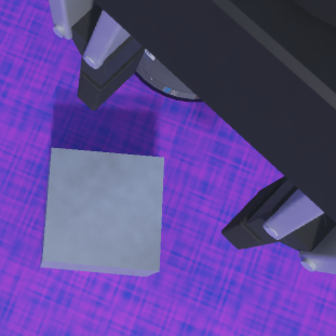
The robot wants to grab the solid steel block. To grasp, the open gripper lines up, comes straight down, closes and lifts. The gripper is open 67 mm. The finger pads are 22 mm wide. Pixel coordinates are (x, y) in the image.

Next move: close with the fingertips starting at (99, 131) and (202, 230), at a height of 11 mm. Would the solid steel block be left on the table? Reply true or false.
true
